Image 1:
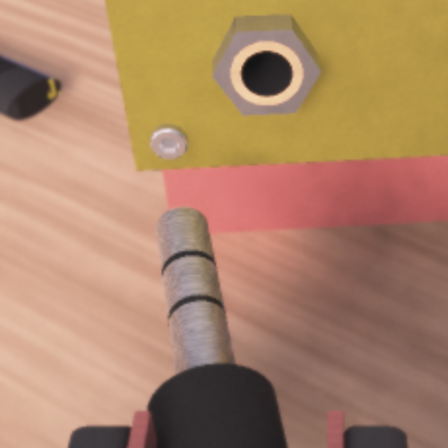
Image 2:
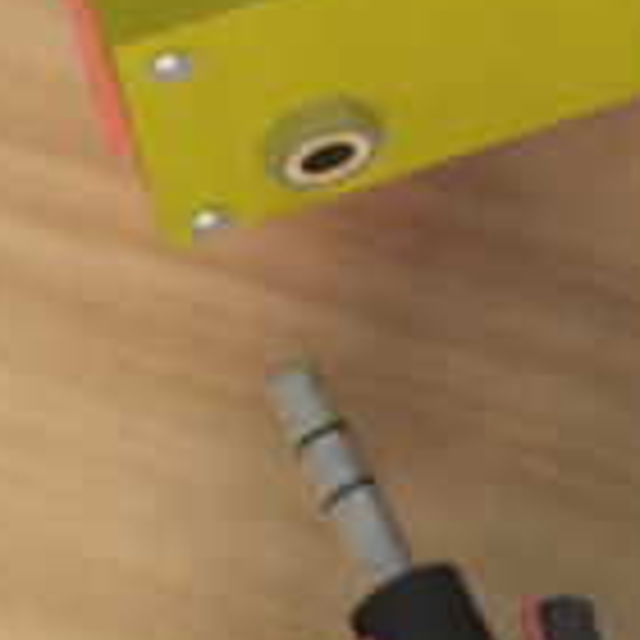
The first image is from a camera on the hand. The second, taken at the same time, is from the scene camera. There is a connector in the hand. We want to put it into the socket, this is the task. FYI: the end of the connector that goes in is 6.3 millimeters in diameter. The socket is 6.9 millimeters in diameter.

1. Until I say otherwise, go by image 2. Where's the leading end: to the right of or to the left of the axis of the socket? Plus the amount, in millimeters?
left, 12 mm

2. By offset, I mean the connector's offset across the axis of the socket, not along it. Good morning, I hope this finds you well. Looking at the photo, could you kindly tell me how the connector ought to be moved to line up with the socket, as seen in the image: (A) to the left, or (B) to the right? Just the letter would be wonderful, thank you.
B

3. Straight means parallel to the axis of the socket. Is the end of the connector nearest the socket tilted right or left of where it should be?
left

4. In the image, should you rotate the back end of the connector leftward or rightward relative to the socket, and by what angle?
Leftward, 8°

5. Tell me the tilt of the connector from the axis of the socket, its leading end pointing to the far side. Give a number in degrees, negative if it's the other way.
-1

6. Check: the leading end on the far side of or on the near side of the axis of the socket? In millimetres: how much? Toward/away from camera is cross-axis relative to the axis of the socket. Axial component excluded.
far side, 7 mm

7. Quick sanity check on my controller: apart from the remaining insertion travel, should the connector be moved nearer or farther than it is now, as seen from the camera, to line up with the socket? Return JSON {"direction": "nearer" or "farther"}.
{"direction": "nearer"}

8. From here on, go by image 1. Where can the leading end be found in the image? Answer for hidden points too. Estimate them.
[181, 222]

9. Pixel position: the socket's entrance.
[266, 74]

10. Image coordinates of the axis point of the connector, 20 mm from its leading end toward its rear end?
[200, 338]

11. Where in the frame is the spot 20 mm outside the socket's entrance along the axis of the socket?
[272, 164]

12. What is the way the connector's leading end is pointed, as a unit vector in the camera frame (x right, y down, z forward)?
[-0.22, -0.70, 0.68]

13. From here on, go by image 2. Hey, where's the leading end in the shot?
[288, 372]

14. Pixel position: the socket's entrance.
[327, 158]

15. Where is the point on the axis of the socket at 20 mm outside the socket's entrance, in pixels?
[381, 309]

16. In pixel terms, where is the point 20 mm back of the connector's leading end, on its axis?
[364, 521]

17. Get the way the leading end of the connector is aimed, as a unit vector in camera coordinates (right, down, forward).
[-0.47, -0.74, 0.48]

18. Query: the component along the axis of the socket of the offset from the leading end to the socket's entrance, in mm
20 mm

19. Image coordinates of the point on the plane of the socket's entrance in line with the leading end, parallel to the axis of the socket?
[237, 222]

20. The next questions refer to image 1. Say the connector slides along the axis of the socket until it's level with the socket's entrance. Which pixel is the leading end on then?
[185, 130]
